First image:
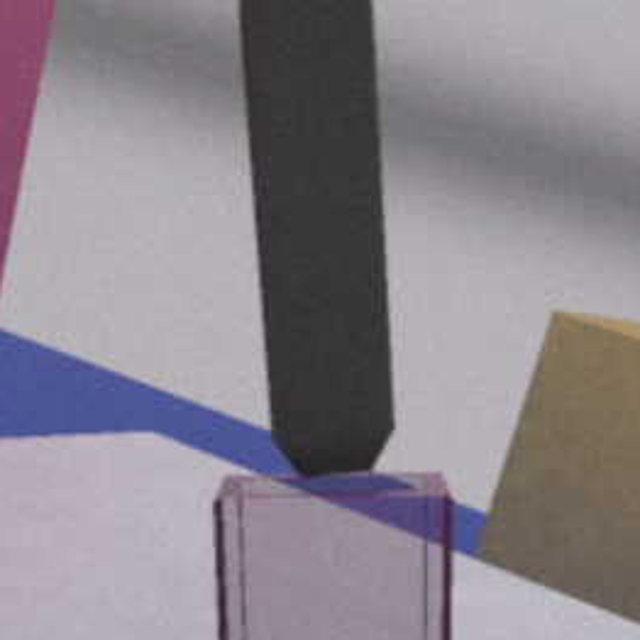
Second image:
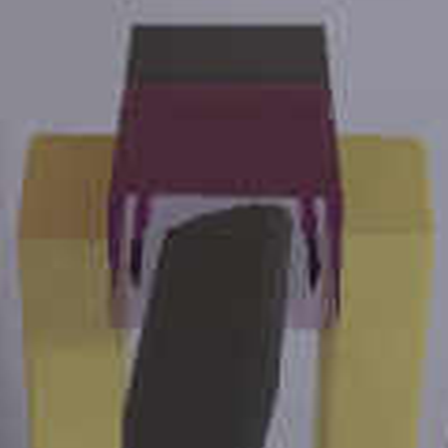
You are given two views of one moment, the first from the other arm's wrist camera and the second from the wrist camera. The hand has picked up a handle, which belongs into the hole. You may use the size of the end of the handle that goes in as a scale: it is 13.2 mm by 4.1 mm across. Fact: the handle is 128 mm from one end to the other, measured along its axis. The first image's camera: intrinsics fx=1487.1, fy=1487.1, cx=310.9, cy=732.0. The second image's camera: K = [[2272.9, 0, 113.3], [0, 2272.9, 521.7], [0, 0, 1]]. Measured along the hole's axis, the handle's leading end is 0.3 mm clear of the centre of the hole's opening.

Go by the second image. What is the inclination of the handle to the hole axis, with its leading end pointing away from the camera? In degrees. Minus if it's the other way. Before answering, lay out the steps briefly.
Leading end at (229, 220)
30 mm back along its center line: (209, 340)
If it were straight, that would be at (227, 348)
The difference has a component of 7.9 px toward the camera
At about 10.36 px/mm, that's 7.9 / 10.36 = 0.8 mm
Its tail end leans asin(0.8 / 30) = 2° that way, so its leading end points away from the camera
Final answer: 2

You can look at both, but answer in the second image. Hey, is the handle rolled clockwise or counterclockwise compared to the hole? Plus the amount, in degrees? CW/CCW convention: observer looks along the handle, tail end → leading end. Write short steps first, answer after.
Across its leading end, its midline runs from (190, 229) to (267, 211)
Matched to the hole, that would run from (189, 219) to (269, 221)
So it's rolled about 16° counterclockwise
Final answer: counterclockwise, 16°

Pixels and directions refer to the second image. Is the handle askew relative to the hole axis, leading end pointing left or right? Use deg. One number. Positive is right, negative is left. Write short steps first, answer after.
Leading end at (229, 220)
30 mm back along its center line: (209, 340)
If it were straight, that would be at (227, 348)
The difference has a component of 18.0 px left
At about 11.41 px/mm, that's 18.0 / 11.41 = 1.6 mm
Its tail end leans asin(1.6 / 30) = 3° that way, so its leading end points right
Final answer: 3

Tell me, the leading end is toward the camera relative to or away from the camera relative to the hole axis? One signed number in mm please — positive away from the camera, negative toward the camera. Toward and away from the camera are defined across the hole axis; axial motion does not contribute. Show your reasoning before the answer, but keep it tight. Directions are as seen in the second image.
The second image: leading end at (229, 220), hole at (224, 266)
The first image: leading end at (336, 472), hole at (332, 484)
Let g be the gap along the axis, d the offset away from the second image's camera, and s the offset to the right in the second image
s ≈ 0.4 mm
In the second image it looks -4.5 mm out along the axis: 0.39 g + 0.92 d = -4.5
In the first image it looks 1.2 mm out along the axis: 0.99 g - 0.17 d = 1.2
Solving: g = 0.3 mm, d = -5.0 mm
Final answer: -5.0

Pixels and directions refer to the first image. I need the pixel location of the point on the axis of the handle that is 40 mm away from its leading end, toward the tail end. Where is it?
(309, 54)

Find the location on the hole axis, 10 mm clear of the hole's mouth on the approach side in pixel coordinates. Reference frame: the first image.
(331, 383)

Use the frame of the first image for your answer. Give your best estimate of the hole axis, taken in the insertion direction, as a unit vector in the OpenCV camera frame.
[0.02, 0.94, 0.33]

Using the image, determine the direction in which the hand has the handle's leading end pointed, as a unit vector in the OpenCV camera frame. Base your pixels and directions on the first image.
[0.07, 0.95, 0.31]

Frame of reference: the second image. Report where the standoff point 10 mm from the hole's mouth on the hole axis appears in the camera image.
(224, 307)

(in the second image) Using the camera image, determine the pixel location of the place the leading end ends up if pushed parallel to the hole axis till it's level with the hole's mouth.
(229, 219)

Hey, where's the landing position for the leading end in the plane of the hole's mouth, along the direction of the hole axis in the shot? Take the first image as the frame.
(336, 476)

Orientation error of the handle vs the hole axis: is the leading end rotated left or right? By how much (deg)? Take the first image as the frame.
right, 3°

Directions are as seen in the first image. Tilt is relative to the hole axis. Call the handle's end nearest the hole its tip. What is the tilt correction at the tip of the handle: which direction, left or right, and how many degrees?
Left, 3°
